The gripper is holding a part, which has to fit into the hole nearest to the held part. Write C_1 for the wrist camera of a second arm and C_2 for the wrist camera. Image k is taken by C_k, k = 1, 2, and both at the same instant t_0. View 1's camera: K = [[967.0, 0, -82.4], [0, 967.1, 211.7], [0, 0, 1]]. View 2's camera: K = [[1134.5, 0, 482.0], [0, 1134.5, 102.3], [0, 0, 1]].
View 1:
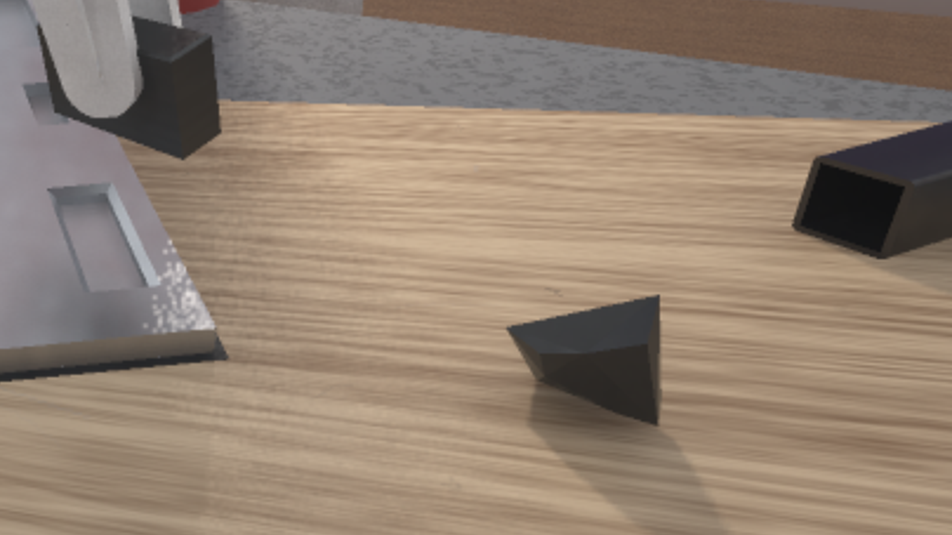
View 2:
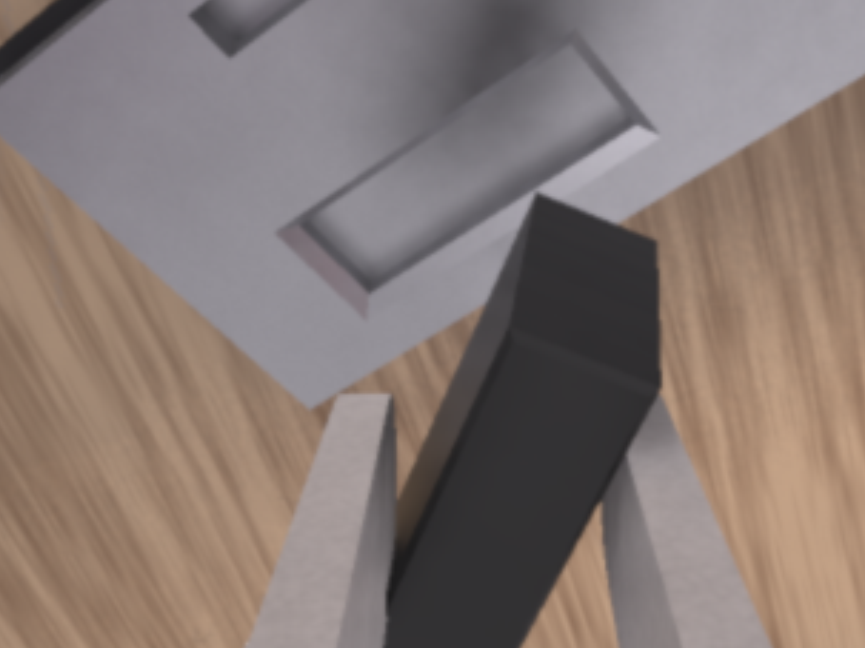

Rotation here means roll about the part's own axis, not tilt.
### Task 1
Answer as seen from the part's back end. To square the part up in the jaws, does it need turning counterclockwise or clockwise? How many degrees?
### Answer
21° counterclockwise
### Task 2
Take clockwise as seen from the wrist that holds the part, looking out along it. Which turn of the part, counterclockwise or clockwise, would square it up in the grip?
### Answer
Counterclockwise
